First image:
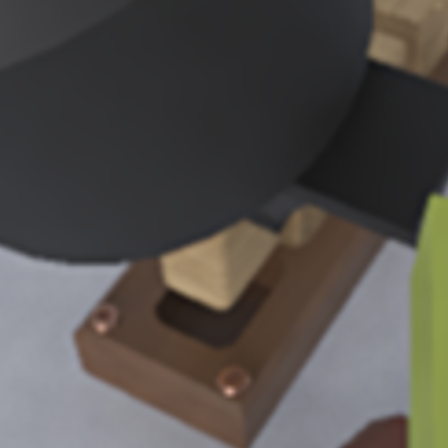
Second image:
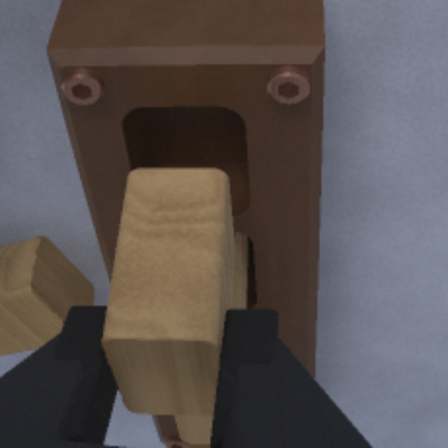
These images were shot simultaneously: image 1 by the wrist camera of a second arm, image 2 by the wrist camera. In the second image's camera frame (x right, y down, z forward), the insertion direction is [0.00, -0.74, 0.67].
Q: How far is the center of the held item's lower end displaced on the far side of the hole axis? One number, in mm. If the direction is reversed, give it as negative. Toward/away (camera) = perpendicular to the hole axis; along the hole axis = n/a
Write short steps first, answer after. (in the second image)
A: The second image: leading end at (184, 215), hole at (188, 165)
The first image: leading end at (222, 257), hole at (220, 289)
Let g be the gap along the axis, d the offset away from the second image's camera, and s the offset to the right in the second image
s ≈ 0.2 mm
In the second image it looks 8.2 mm out along the axis: 0.75 g + 0.66 d = 8.2
In the first image it looks 1.0 mm across the axis (right is positive): 0.71 d - 0.71 s = 1.0
Solving: g = 9.5 mm, d = 1.6 mm
Answer: +1.6
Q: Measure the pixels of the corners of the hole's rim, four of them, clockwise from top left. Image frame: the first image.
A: (214, 229), (292, 263), (227, 355), (146, 316)
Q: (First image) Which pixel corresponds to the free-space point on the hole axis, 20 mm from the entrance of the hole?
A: (215, 231)
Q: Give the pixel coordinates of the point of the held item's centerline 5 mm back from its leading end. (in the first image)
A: (221, 243)
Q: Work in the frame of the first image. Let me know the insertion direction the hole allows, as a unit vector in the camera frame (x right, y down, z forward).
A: [-0.02, 0.59, 0.81]
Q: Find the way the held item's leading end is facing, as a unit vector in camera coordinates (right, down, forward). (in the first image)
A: [-0.02, 0.59, 0.81]
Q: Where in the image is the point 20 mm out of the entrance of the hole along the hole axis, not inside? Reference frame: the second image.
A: (178, 261)
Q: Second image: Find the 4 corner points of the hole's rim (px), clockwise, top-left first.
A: (118, 107), (244, 106), (251, 217), (140, 216)
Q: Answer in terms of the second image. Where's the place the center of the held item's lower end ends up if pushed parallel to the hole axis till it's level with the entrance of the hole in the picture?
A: (188, 171)
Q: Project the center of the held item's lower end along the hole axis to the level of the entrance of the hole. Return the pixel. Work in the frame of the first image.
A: (224, 284)
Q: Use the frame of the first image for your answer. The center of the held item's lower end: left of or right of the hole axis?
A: right
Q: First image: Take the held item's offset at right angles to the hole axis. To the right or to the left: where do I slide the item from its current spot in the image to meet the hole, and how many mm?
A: To the left, 1.0 mm
